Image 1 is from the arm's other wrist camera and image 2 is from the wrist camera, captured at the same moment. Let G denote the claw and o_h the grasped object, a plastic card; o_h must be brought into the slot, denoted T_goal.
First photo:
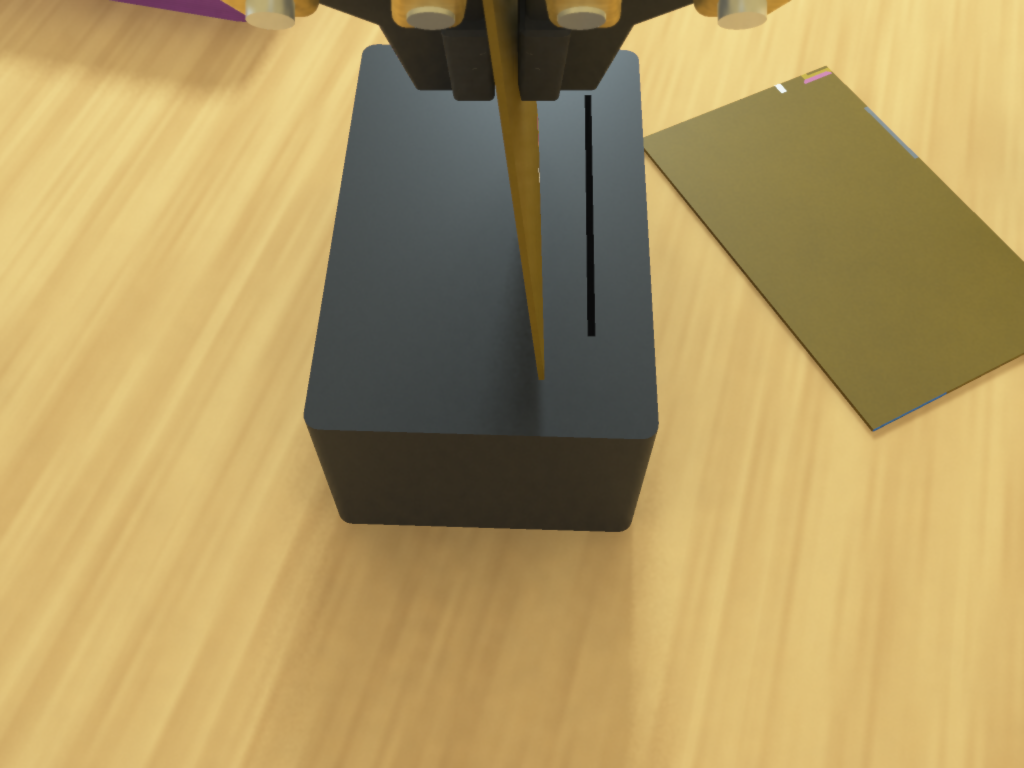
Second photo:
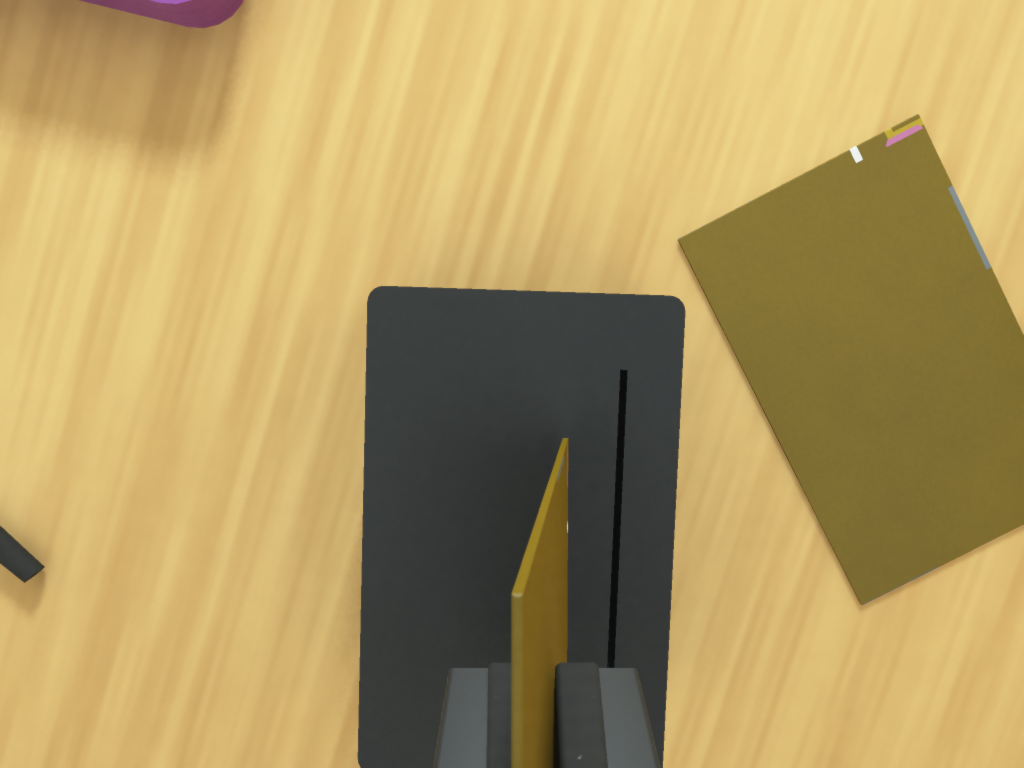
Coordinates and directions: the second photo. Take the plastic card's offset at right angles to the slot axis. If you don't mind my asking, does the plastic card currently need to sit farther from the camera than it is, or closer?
closer
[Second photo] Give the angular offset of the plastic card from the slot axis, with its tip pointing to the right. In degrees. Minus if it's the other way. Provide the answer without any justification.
6
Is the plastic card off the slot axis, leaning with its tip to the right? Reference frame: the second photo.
yes
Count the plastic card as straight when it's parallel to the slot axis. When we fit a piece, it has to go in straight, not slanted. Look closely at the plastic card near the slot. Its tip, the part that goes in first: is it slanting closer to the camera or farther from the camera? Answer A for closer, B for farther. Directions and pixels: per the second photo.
B
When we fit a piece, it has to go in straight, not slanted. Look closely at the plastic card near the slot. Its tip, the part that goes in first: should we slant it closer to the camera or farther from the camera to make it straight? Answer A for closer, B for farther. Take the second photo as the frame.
A
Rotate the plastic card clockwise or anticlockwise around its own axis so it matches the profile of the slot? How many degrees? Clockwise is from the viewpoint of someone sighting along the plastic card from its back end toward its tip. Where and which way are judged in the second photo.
clockwise, 2°
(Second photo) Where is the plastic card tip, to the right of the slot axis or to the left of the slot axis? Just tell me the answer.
left
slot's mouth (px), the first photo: (589,205)
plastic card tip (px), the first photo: (538,239)
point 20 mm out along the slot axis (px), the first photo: (599,119)
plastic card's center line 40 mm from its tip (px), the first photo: (514,39)
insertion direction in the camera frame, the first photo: [0.00, 0.52, 0.86]
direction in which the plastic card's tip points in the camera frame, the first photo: [0.10, 0.52, 0.85]
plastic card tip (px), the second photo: (564,596)
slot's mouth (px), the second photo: (616,527)
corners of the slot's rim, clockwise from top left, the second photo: (619,375), (627,376), (614,675), (606,675)
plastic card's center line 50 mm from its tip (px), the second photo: (545,726)
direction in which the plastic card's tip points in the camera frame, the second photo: [0.10, -0.08, 0.99]
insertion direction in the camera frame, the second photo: [0.00, -0.09, 1.00]
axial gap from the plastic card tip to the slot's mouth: 4 mm
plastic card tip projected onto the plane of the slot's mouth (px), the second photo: (563,589)
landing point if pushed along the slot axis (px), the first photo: (537,255)
